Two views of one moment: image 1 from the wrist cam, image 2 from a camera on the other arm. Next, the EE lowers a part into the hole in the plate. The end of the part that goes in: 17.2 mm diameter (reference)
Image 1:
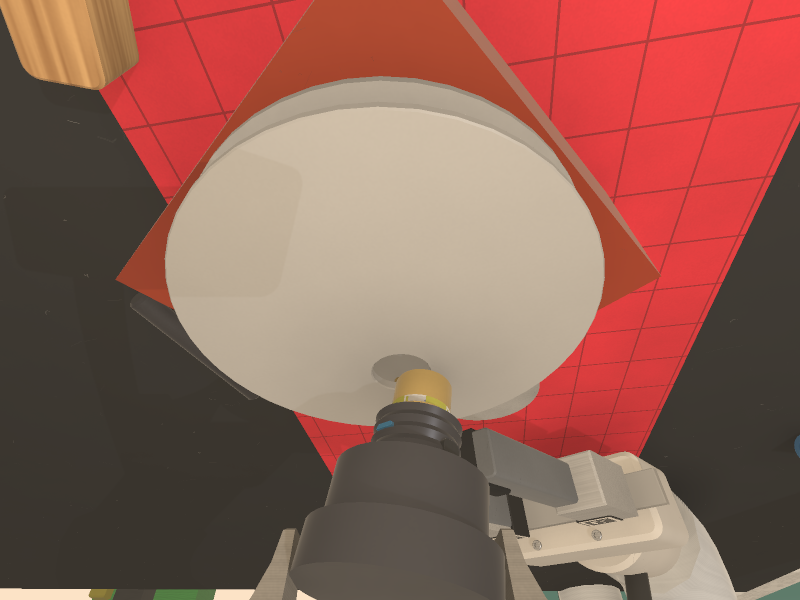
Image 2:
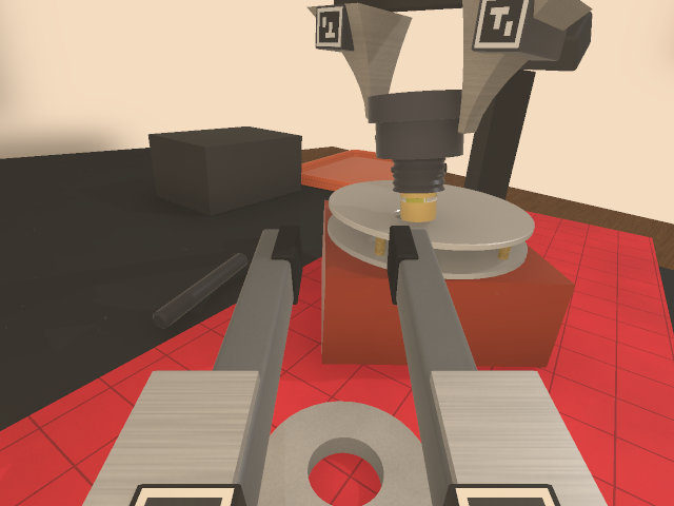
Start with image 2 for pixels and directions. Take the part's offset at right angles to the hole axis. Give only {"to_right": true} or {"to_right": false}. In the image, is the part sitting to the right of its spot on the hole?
{"to_right": true}

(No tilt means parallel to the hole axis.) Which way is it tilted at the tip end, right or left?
right

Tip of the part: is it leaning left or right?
Right.

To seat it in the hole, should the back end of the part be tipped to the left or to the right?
right

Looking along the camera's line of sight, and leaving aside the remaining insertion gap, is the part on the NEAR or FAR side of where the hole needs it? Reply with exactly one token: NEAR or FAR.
NEAR

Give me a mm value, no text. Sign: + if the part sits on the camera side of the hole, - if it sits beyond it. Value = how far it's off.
7.4

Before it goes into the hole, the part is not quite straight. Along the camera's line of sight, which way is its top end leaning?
Away from the camera

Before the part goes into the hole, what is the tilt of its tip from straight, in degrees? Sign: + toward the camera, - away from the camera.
+5°

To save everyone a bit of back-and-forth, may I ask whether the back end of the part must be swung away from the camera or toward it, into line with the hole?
Toward
